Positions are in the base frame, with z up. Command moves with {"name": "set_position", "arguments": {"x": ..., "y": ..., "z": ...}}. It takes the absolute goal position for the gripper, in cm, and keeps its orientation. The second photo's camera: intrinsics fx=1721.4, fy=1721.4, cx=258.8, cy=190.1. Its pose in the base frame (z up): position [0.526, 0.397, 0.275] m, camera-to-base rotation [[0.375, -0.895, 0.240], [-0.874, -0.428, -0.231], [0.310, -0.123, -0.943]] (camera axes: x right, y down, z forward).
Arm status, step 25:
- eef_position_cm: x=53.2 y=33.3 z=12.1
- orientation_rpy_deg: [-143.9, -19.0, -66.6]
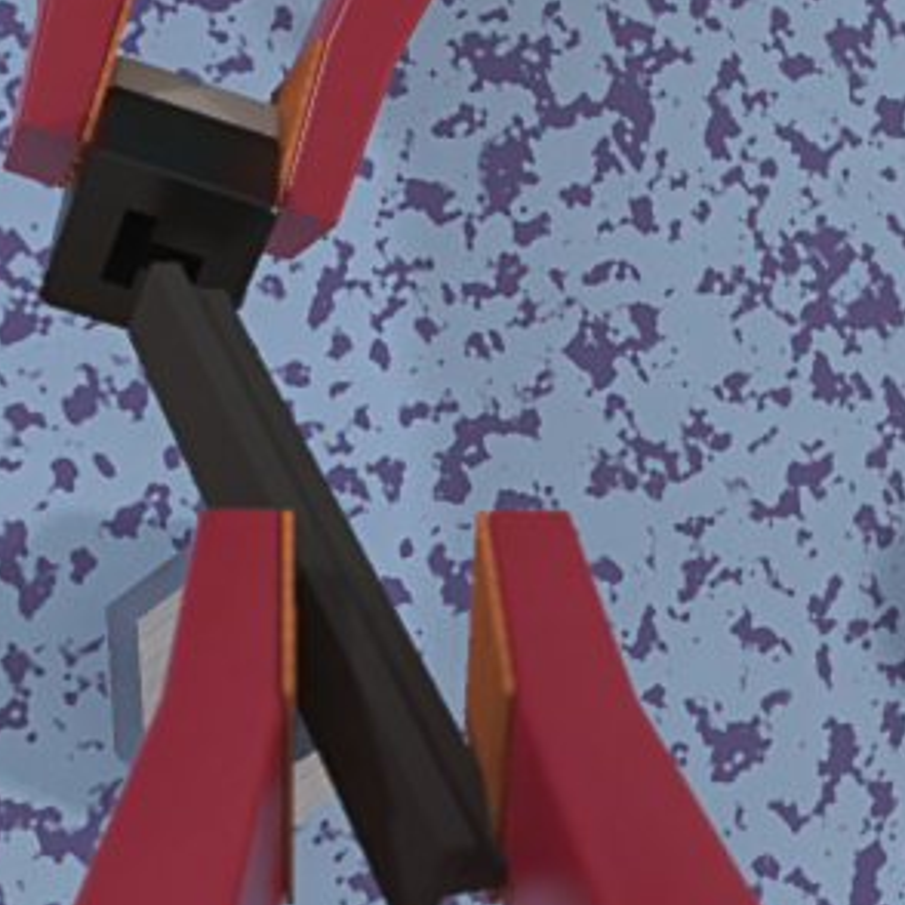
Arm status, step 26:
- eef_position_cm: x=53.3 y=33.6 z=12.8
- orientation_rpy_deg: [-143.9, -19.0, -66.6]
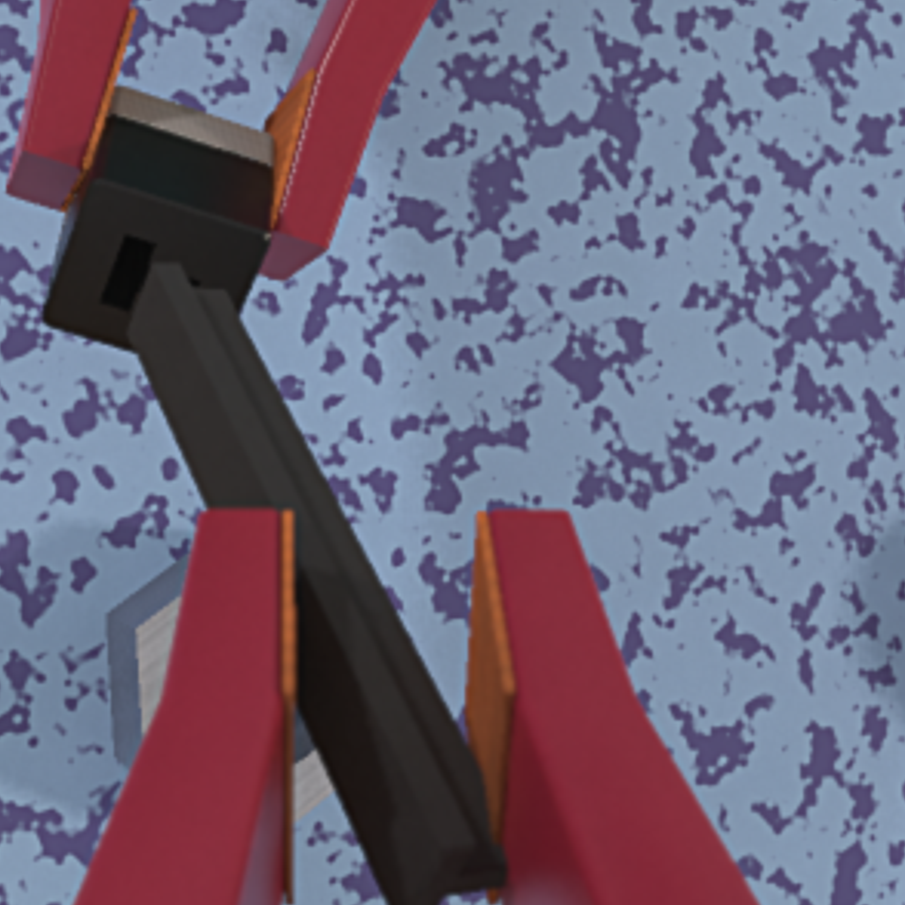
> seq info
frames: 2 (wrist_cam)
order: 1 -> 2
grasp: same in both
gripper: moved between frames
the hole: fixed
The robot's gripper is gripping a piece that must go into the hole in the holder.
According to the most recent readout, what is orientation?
[-143.9, -19.0, -66.6]

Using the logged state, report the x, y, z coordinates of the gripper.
x=53.3 y=33.6 z=12.8

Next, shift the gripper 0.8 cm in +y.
{"name": "set_position", "arguments": {"x": 53.3, "y": 34.4, "z": 12.8}}

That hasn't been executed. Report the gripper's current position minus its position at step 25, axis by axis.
x=0.1 y=0.3 z=0.7
